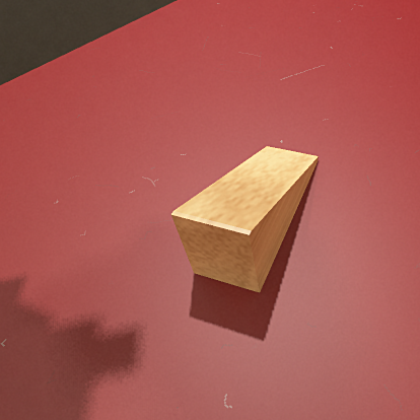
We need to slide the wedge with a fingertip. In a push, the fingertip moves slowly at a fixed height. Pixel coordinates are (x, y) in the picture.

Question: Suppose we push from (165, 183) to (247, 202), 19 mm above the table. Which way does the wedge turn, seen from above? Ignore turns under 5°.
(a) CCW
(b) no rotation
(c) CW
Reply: b
